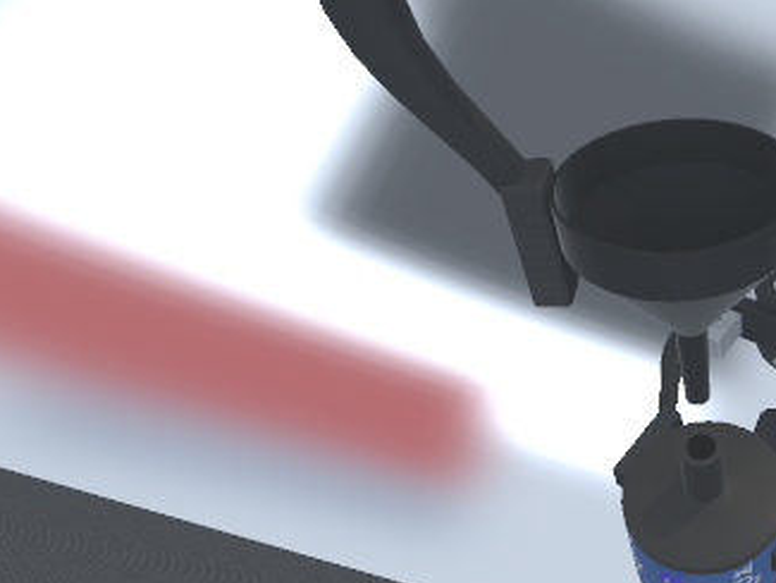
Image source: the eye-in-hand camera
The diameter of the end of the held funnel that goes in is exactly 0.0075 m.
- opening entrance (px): x=701, y=446
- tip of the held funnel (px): x=697, y=395
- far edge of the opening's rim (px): x=699, y=433
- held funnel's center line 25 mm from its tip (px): x=690, y=321
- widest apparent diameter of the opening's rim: 31 px
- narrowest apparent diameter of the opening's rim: 26 px
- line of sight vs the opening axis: 36 deg
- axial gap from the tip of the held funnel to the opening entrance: 29.0 mm
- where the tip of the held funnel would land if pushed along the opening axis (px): x=704, y=464
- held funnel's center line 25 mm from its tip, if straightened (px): x=690, y=322
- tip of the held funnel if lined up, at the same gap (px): x=694, y=377

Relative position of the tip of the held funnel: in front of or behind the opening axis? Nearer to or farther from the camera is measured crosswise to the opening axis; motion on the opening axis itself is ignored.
in front

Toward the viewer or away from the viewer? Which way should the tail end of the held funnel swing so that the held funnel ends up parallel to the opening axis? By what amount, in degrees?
0 deg
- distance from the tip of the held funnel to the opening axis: 6.0 mm
